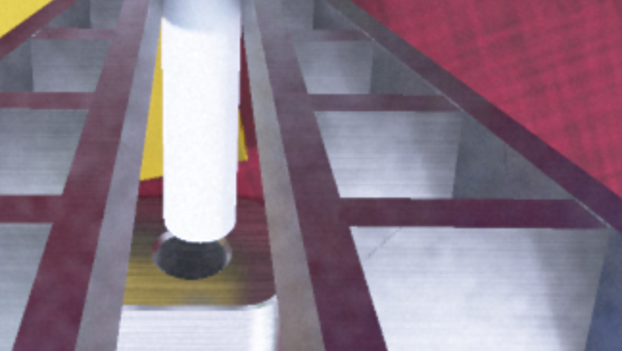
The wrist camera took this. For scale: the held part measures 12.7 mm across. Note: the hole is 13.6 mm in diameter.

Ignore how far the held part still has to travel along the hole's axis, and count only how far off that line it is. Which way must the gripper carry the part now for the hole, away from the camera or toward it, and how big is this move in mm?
Away from the camera, 6 mm.
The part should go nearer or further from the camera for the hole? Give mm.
Further, 6 mm.
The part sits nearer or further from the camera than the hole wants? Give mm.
Nearer, 6 mm.
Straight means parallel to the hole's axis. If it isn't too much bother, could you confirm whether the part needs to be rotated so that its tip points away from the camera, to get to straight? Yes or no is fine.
No
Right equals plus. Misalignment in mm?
2 mm
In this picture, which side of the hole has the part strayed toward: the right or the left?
It has strayed toward the right.
